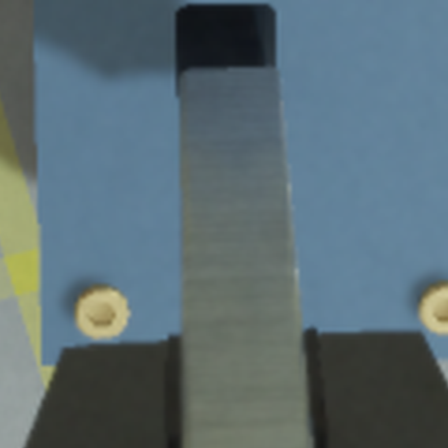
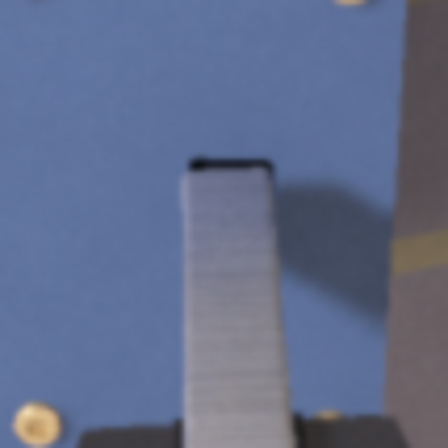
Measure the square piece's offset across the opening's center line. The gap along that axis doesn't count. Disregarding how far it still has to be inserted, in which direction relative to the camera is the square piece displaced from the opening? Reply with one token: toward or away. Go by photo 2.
toward
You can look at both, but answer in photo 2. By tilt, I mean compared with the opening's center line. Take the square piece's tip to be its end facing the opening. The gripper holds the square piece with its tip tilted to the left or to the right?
The tip is tilted to the left.
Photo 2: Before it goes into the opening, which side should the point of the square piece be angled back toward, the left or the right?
It should be angled back toward the right.
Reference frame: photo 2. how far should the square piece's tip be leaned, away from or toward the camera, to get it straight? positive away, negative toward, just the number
-4°
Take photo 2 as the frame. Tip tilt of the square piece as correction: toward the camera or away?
As correction, the tip should be tilted 4° toward the camera.
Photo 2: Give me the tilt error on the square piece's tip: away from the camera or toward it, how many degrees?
Away from the camera, 4°
